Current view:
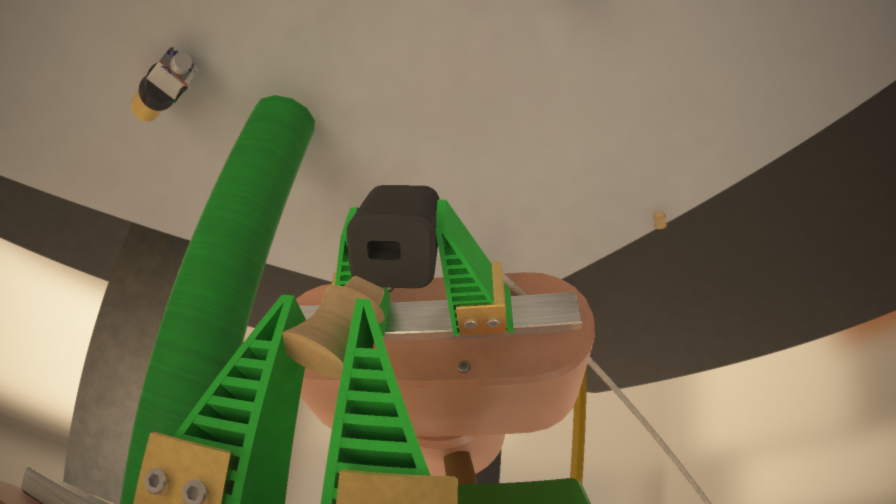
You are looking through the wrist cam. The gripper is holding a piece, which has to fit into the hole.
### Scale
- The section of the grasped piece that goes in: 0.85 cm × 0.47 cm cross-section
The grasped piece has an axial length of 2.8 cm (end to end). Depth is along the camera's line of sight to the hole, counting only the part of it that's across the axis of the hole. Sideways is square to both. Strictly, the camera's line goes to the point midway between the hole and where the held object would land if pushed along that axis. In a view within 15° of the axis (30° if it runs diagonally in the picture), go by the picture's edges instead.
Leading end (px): (367, 289)
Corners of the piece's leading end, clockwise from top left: (354, 275), (384, 289), (379, 304), (350, 290)
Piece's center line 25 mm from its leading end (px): (318, 346)
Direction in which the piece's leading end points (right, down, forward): [0.21, -0.35, 0.91]
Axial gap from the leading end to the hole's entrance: 21.7 mm
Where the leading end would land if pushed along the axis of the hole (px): (382, 251)

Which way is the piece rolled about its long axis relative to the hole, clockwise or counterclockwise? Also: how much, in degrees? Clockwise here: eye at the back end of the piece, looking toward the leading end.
Clockwise, 20.0°

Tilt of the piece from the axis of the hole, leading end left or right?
Right

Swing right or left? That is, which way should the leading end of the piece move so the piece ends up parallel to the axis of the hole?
Left

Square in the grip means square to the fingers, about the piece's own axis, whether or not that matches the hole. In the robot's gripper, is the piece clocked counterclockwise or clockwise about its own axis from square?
Clockwise

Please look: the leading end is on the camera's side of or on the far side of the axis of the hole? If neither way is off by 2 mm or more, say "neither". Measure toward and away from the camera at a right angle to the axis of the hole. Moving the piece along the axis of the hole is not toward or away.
neither
